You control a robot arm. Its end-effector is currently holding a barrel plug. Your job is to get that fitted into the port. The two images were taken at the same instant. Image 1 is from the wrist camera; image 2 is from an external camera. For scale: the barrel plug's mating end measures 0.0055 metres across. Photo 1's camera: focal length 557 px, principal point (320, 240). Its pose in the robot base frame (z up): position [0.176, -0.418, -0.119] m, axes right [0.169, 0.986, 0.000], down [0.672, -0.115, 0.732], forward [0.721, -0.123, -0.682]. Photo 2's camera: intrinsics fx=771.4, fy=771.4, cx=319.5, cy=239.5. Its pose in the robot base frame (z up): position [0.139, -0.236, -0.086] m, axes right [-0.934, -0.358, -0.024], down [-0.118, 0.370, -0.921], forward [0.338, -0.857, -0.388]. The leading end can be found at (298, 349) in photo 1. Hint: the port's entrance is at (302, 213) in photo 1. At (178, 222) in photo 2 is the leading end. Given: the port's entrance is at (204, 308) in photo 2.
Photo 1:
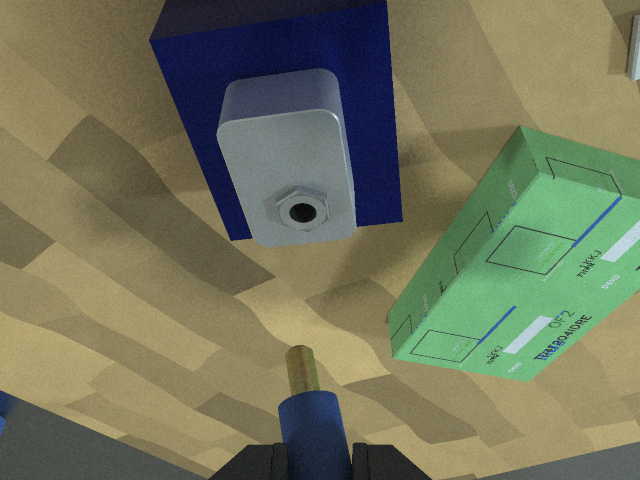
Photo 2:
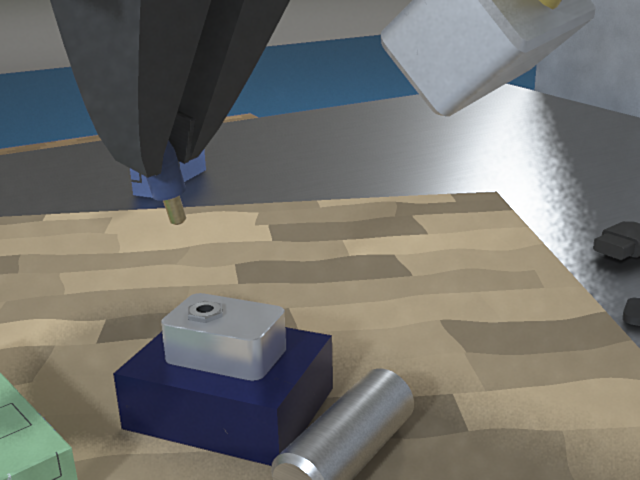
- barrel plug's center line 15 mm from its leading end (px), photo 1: (311, 425)
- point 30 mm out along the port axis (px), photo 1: (299, 327)
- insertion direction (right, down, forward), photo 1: [0.00, -0.73, 0.68]
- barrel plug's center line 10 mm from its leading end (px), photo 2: (170, 195)
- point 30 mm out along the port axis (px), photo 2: (197, 226)
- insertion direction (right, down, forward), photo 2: [0.02, 0.92, 0.39]
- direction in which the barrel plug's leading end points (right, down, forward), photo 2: [0.19, 0.85, 0.49]
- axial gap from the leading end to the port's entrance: 29.7 mm
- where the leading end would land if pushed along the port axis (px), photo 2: (187, 302)
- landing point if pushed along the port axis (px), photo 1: (301, 238)

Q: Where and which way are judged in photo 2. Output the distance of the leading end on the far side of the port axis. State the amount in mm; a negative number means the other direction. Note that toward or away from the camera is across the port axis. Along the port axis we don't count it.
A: +5.7

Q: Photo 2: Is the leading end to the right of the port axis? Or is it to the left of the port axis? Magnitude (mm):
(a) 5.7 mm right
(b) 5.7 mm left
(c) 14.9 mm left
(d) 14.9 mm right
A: b

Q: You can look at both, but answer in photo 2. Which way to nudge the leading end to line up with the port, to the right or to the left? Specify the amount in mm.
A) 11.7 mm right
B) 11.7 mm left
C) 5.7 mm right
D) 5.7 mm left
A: C

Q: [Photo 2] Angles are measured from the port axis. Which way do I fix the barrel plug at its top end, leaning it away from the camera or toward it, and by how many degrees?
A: Away from the camera, 5°

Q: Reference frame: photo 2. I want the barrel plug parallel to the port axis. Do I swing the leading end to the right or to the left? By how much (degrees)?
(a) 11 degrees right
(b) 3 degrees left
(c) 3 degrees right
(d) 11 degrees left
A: d

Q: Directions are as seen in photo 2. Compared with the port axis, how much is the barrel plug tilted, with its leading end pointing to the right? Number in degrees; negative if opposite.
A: +11

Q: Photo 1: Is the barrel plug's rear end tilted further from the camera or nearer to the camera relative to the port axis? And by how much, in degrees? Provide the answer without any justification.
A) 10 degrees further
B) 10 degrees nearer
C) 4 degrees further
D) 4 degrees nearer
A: C

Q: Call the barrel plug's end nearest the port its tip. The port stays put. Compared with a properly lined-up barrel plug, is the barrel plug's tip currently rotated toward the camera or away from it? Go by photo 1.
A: The tip is rotated 4° toward the camera.
